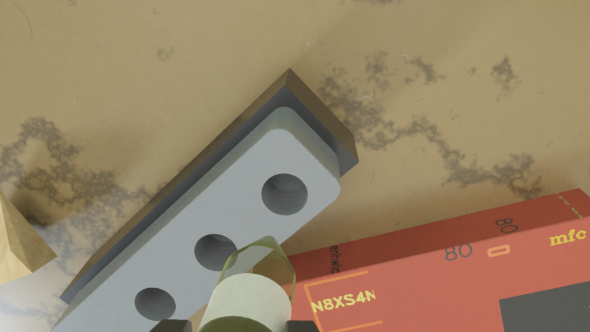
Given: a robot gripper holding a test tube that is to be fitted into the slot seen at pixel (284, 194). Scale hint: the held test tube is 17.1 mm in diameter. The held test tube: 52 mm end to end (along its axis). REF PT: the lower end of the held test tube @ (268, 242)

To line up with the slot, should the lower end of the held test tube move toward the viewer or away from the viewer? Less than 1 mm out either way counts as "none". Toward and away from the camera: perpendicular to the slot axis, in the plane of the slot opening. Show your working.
Tip at (268, 242), slot at (284, 194)
Gap along the axis ≈ 62.5 mm
Pushed straight in, it lands at (284, 154)
Its miss has a component of 39.4 px toward the viewer
Scale that way ≈ 2.36 px/mm
Offset = 39.4 / 2.36 = 16.7 mm
Answer: Away
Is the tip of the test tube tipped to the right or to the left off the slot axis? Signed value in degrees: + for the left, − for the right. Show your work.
Tip at (268, 242)
30 mm back along its center line: (247, 320)
If it were straight, that would be at (254, 321)
The difference has a component of 7.7 px to the left
At about 4.94 px/mm, that's 7.7 / 4.94 = 1.6 mm
Its back end leans asin(1.6 / 30) = 3° that way, so its tip points to the right
Answer: -3
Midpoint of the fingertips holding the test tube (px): (238, 328)
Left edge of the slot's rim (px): (261, 191)
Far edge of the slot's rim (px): (281, 215)
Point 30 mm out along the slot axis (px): (278, 234)
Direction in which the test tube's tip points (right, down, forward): [0.09, -0.37, 0.92]
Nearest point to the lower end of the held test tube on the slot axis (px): (269, 295)
